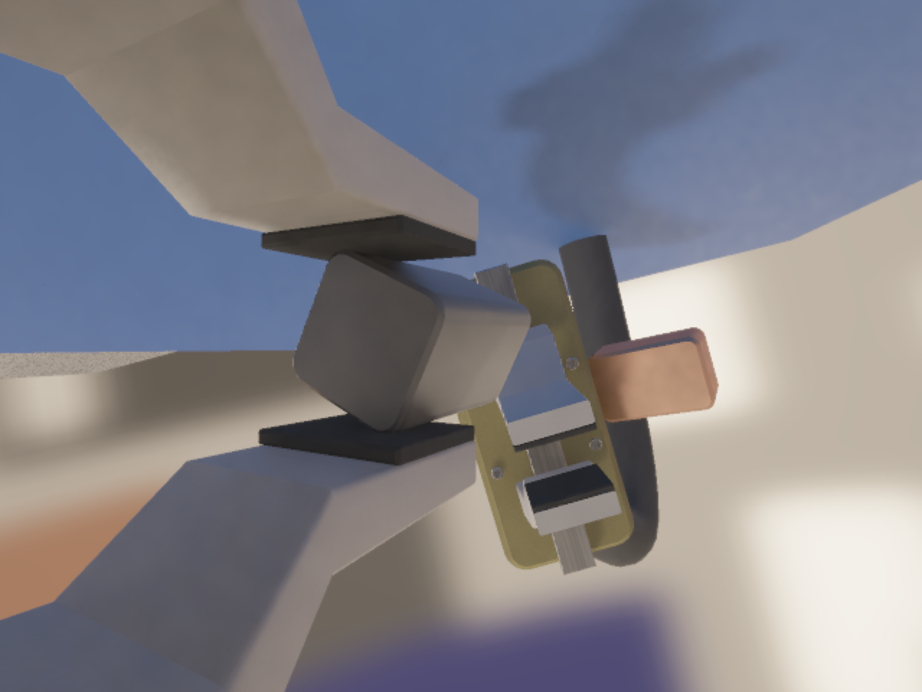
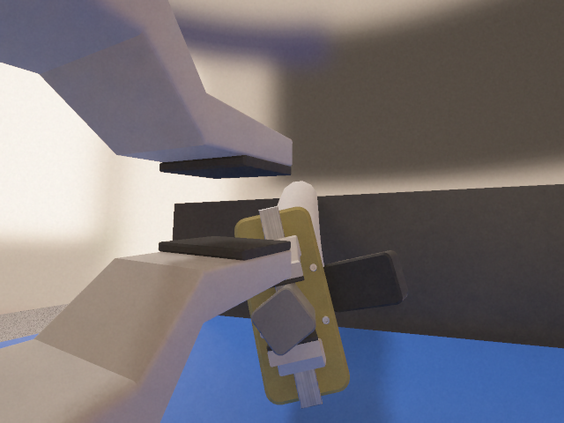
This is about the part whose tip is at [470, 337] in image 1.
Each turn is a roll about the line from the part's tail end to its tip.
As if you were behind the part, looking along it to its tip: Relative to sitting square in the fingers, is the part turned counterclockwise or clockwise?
clockwise
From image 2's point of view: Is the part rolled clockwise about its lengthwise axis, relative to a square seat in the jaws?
no
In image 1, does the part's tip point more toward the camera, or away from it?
away
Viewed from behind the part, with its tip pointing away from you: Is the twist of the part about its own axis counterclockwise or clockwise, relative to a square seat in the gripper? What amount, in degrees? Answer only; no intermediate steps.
25° clockwise
